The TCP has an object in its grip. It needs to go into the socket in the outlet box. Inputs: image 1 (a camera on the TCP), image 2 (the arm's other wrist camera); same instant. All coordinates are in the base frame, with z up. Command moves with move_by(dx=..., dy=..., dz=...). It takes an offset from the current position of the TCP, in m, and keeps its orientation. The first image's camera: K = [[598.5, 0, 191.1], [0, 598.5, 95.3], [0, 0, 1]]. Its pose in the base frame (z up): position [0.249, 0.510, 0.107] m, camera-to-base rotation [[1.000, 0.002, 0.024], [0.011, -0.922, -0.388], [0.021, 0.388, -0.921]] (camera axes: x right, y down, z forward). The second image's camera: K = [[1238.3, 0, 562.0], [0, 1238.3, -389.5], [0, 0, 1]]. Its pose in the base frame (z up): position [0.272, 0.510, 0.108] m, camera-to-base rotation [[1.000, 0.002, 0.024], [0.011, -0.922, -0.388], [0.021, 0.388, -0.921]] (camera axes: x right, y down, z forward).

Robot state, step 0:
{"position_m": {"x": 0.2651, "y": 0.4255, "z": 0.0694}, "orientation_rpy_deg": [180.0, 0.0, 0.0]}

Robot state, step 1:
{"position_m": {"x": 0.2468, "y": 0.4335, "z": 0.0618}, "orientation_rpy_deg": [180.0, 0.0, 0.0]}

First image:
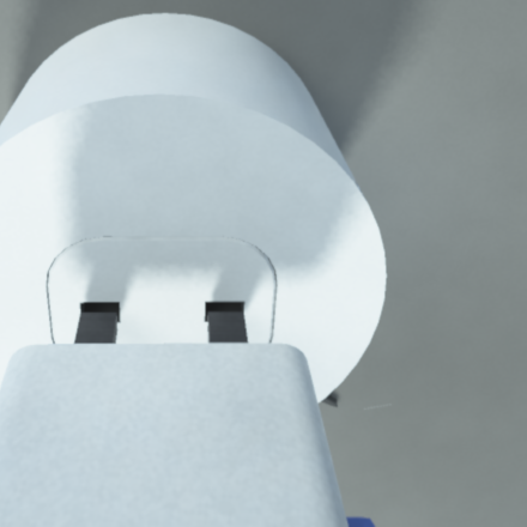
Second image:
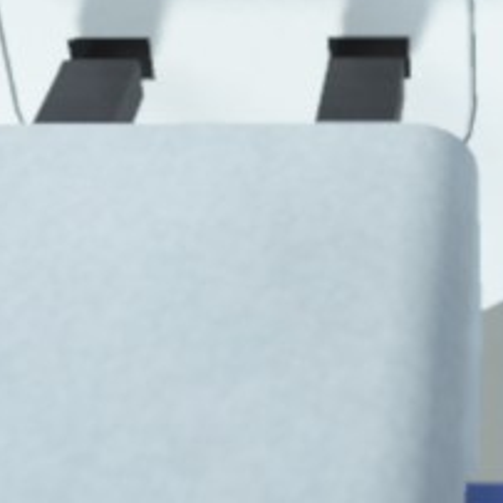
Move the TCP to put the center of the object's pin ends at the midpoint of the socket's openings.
move_by(dx=-0.0001, dy=0.0000, dz=-0.0017)

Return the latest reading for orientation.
[180.0, 0.0, 0.0]
